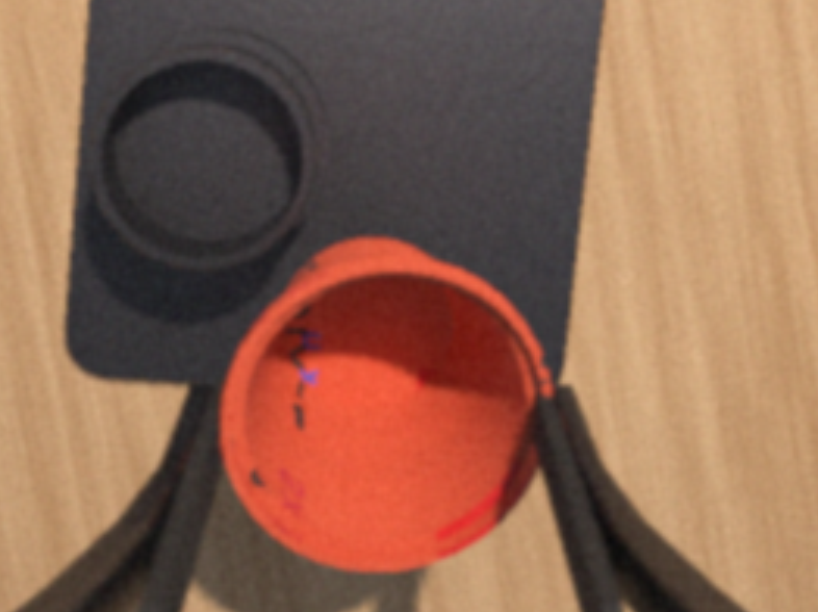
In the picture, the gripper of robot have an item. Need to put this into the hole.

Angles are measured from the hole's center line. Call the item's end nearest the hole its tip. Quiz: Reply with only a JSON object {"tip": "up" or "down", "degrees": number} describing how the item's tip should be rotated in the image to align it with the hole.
{"tip": "down", "degrees": 5}
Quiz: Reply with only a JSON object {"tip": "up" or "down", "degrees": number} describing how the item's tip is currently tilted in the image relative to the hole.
{"tip": "up", "degrees": 5}
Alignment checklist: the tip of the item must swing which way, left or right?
right
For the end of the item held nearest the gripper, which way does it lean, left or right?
right
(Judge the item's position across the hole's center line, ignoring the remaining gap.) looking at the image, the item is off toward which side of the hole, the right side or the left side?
the right side
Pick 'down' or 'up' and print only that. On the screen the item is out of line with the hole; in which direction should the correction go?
up
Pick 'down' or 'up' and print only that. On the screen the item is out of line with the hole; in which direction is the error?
down
